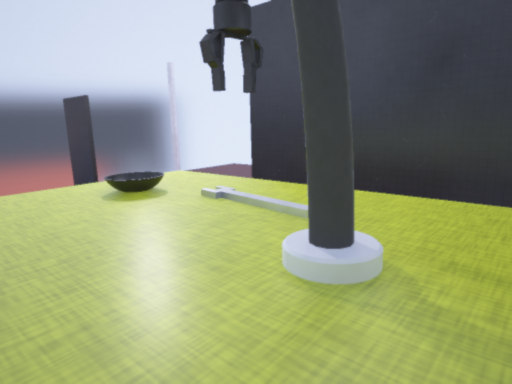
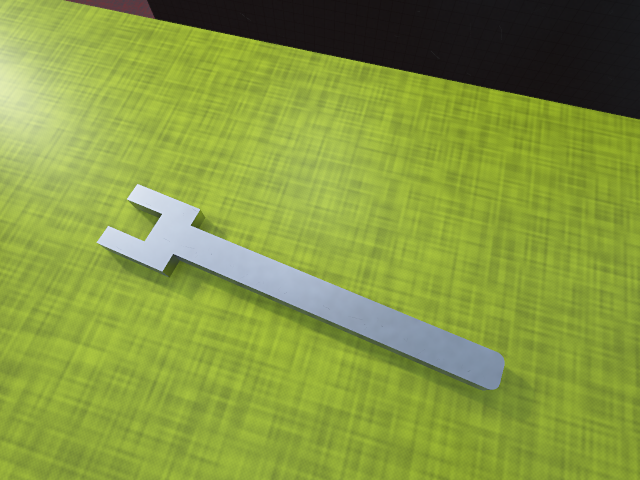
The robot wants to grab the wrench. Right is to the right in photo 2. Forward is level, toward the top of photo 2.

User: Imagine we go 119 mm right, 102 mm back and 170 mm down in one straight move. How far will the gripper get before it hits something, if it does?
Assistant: All the way
